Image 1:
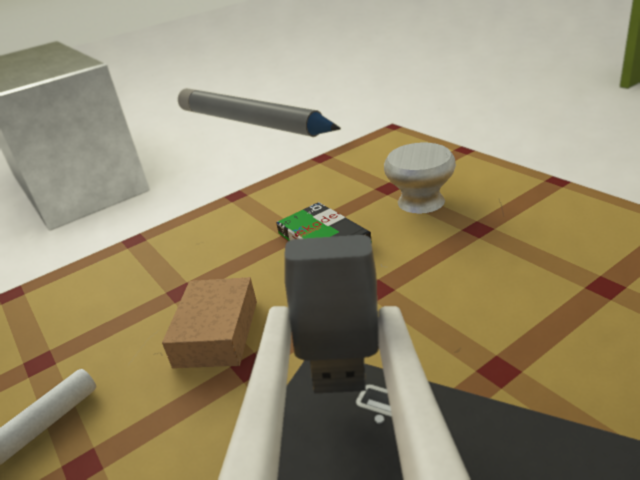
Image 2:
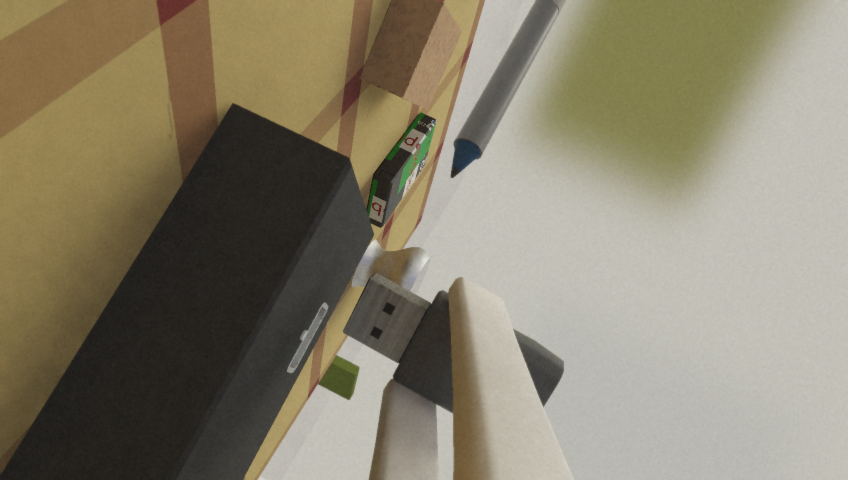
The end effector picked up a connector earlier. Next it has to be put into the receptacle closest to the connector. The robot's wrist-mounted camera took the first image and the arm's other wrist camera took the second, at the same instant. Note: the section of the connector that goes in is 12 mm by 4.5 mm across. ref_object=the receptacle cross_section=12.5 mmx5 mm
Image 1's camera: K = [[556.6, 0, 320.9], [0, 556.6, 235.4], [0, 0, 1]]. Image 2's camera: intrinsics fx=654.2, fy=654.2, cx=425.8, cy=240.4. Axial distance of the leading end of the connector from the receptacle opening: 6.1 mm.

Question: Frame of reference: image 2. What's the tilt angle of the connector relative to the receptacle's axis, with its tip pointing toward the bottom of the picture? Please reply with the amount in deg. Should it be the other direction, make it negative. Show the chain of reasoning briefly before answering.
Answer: Tip at (358, 302)
10 mm back along its center line: (406, 328)
If it were straight, that would be at (406, 326)
The difference has a component of 2.2 px toward the bottom of the picture
At about 5.49 px/mm, that's 2.2 / 5.49 = 0.4 mm
Its tail end leans asin(0.4 / 10) = 2° that way, so its tip points toward the top of the picture
Answer: -2
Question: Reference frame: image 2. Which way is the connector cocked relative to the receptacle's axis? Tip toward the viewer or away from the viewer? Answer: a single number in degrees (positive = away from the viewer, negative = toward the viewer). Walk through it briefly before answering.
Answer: If it were straight, the connector would be seen about 80° from end-on
It's seen about 84° from end-on
Its tail end leans 84 - 80 = 4° away from the viewer, so its tip points toward the viewer
Answer: -4
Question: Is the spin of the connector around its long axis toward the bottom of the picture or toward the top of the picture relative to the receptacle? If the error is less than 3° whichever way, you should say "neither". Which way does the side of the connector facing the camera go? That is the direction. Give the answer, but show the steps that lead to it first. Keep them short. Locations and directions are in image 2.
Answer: Across its tip, its midline runs from (345, 328) to (372, 274)
Matched to the receptacle, that would run from (342, 330) to (374, 274)
So it's rolled about 28° toward the bottom of the picture
Answer: down
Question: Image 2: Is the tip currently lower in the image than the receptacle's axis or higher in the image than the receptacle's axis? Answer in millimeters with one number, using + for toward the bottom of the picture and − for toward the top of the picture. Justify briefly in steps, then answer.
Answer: Tip at (358, 302), receptacle at (308, 337)
Gap along the axis ≈ 6.1 mm
Pushed straight in, it lands at (329, 287)
Its miss has a component of 54.6 px toward the top of the picture
Scale that way ≈ 5.41 px/mm
Offset = 54.6 / 5.41 = 10.1 mm
Answer: -10.1
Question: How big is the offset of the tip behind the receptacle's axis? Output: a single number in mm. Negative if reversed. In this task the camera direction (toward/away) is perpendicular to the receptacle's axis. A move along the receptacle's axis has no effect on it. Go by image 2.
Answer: -3.7
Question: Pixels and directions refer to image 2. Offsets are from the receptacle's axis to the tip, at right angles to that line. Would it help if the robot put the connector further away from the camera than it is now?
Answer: Yes
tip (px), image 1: (339, 385)
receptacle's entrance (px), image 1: (388, 402)
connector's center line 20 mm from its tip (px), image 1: (334, 318)
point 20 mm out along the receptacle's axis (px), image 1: (381, 339)
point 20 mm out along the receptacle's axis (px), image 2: (402, 386)
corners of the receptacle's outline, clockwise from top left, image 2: (321, 306), (325, 310), (294, 368), (289, 366)
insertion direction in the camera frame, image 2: [-0.89, -0.43, 0.12]
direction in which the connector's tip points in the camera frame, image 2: [-0.88, -0.48, 0.07]
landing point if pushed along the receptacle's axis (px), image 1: (342, 403)
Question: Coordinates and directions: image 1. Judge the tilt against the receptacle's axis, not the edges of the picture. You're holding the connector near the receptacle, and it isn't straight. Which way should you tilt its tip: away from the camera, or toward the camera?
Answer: away
